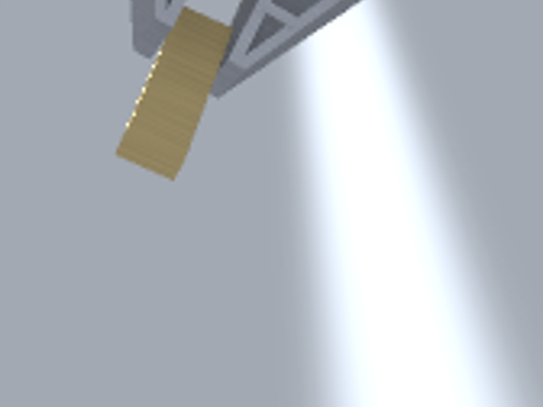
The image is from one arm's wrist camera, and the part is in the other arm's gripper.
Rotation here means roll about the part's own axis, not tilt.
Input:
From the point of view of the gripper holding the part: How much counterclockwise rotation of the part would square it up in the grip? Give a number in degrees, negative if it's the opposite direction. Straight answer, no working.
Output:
+6
